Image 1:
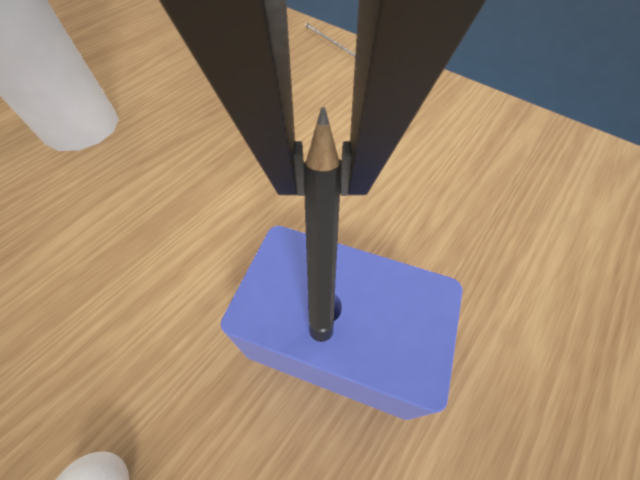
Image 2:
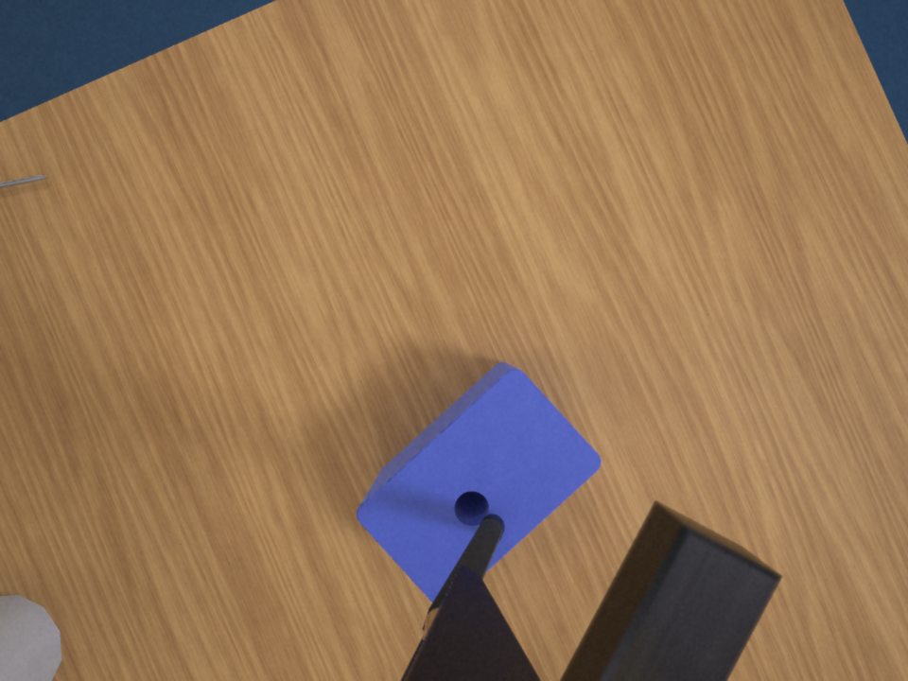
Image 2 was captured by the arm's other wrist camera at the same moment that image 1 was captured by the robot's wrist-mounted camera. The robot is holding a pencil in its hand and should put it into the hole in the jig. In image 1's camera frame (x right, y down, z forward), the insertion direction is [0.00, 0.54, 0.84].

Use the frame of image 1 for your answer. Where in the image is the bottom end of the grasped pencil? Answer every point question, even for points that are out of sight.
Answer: [321, 332]

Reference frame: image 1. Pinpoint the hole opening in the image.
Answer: [324, 307]

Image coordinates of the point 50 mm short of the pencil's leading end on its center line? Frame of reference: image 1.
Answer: [322, 240]

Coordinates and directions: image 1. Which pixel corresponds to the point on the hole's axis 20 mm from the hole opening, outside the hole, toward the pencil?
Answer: [325, 288]

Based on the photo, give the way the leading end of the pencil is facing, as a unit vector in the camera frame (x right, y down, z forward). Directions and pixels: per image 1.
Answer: [-0.01, 0.74, 0.67]

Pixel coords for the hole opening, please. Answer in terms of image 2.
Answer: [471, 508]

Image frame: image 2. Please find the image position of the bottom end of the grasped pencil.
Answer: [493, 525]

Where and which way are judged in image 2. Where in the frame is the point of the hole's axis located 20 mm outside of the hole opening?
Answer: [473, 531]

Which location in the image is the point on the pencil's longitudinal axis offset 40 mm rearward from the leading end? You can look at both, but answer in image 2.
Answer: [473, 564]

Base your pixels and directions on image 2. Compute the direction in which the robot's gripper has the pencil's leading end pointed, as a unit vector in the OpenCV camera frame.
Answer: [0.24, 0.14, 0.96]

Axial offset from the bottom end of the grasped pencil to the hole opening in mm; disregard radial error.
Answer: 1.2 mm

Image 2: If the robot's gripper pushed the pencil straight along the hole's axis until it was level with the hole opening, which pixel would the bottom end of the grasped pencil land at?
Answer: [493, 524]

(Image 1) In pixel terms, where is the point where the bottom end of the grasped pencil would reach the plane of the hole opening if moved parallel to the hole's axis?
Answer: [321, 333]

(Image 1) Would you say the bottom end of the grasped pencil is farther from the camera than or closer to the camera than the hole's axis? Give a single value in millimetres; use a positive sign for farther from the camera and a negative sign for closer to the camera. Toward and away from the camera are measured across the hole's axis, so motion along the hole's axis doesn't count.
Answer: -10.8

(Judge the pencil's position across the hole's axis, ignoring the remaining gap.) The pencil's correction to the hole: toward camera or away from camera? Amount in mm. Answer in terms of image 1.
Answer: Away from camera, 10.8 mm.

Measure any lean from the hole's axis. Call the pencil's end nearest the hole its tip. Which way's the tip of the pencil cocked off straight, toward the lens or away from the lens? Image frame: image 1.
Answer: Toward

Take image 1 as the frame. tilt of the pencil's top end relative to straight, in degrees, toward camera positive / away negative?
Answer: -16°

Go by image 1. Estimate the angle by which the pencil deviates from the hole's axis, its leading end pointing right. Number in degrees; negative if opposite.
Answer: 0
